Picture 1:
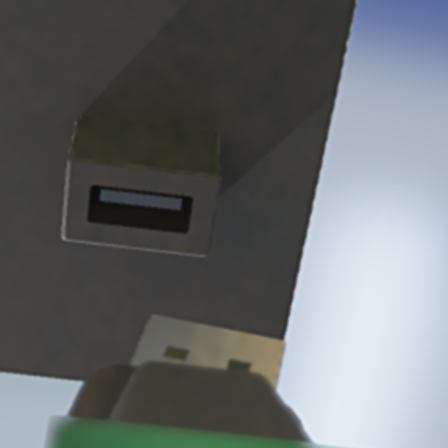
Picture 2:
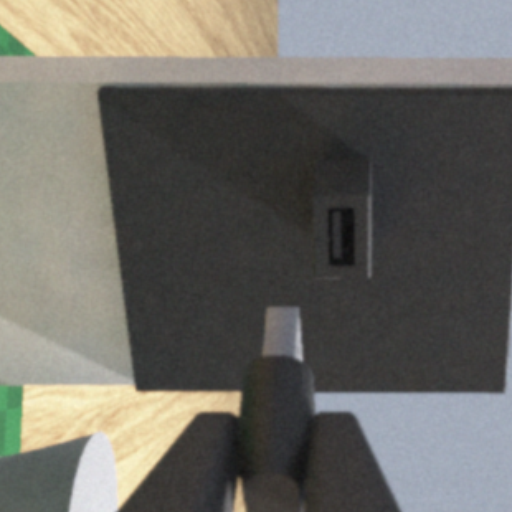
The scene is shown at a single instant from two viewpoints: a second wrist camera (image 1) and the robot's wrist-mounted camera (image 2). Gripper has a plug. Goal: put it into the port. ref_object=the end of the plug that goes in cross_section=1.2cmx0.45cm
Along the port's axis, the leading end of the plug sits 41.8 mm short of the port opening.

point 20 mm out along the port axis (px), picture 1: (133, 288)
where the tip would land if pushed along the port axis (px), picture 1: (209, 163)
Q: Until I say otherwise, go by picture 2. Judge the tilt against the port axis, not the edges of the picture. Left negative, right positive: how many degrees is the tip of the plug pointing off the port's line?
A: -2°
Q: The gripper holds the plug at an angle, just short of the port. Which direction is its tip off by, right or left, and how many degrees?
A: Left, 2 degrees
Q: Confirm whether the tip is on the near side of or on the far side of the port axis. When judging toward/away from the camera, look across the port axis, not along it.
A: near side
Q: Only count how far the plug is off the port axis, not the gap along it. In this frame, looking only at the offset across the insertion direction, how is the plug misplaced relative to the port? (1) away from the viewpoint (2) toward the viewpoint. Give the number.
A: 2
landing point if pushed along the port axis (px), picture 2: (304, 201)
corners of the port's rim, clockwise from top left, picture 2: (327, 207), (354, 207), (355, 266), (328, 266)
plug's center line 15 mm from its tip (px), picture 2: (279, 415)
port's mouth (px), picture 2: (341, 237)
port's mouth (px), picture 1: (139, 209)
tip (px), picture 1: (214, 348)
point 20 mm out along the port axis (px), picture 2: (337, 296)
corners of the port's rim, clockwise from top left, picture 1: (90, 184), (194, 196), (188, 234), (86, 222)
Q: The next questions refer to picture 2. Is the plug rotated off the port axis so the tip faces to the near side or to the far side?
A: near side
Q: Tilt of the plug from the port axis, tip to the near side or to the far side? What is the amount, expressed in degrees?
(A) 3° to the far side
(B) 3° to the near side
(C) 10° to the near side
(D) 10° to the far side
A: C
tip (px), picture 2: (285, 336)
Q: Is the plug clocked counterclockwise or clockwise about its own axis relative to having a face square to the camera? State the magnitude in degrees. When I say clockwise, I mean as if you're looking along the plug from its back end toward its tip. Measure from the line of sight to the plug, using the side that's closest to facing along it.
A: 6° counterclockwise
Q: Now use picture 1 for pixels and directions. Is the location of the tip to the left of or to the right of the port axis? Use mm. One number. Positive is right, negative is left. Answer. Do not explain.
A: +8.0
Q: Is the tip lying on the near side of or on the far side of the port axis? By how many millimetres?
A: 5.9 mm to the near side
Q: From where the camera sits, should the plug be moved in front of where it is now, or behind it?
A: behind
